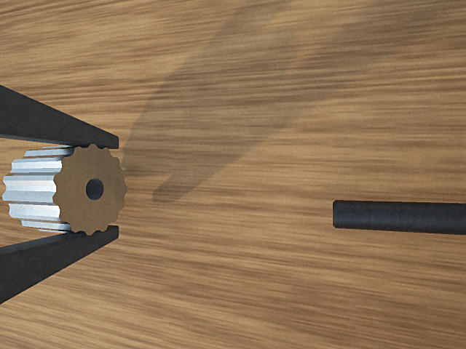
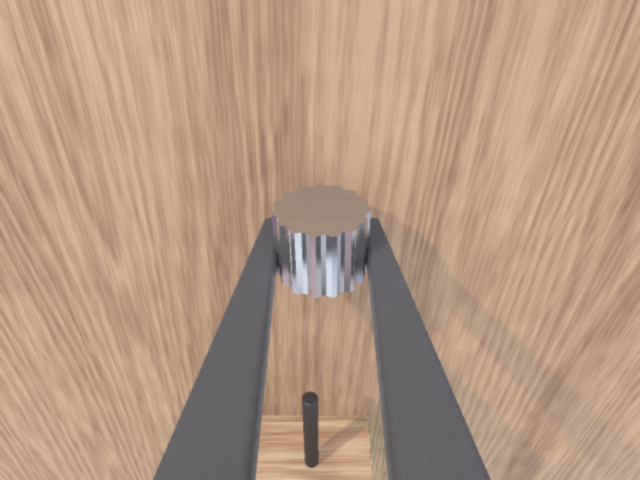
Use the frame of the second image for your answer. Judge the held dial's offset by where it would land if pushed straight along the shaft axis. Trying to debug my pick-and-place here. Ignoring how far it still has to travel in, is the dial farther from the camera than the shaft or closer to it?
Farther
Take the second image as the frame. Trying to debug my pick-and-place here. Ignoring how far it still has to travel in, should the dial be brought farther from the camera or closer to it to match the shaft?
Closer
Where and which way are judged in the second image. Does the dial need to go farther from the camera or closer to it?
Closer to the camera, by 1 mm.
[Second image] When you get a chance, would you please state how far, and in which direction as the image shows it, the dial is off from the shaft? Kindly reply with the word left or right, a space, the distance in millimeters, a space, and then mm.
right 4 mm
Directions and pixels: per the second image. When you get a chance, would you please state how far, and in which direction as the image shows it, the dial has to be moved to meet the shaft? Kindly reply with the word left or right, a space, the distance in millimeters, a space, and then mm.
left 4 mm
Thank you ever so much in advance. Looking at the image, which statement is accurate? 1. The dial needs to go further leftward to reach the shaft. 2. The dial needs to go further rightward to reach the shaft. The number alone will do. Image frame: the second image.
1
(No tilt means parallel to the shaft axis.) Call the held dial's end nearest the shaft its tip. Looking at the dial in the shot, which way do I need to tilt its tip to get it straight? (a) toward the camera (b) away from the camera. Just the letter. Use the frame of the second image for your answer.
b
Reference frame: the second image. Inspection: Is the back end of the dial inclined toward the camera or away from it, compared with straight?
The back end is inclined 4° away from the camera.
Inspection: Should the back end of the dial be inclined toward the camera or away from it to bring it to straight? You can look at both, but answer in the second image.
The back end should be inclined 4° toward the camera.
